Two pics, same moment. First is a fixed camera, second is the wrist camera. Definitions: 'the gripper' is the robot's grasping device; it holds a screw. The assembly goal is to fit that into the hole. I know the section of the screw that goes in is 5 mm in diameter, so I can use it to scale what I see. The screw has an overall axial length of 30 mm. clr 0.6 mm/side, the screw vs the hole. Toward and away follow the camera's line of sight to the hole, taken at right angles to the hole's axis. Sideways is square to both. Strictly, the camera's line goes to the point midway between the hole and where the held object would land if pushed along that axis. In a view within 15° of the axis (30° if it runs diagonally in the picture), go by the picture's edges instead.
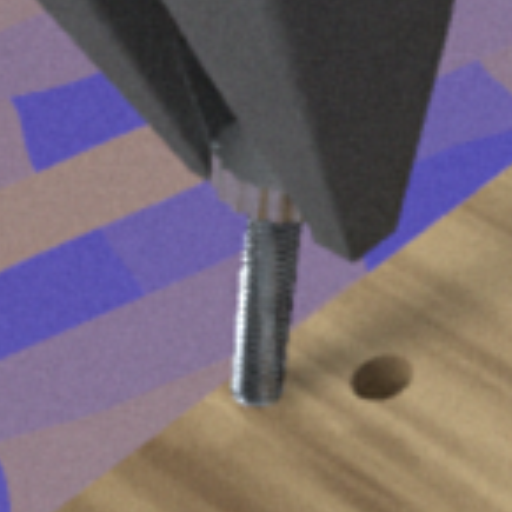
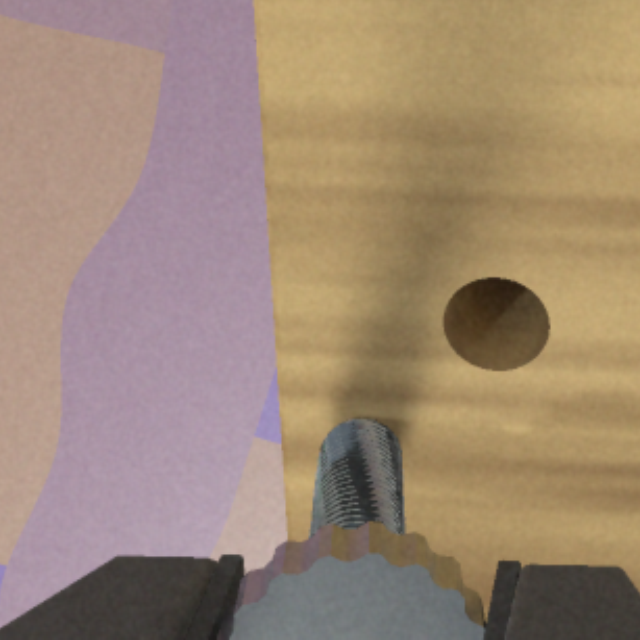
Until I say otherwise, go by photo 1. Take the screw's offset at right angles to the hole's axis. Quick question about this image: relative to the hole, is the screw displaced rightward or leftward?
It's displaced leftward.

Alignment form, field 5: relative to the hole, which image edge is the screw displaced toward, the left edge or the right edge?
Left edge

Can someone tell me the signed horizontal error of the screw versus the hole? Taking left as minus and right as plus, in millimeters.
-11.5 mm

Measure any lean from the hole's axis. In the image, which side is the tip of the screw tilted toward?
Left

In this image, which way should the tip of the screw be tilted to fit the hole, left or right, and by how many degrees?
Right, 19 degrees
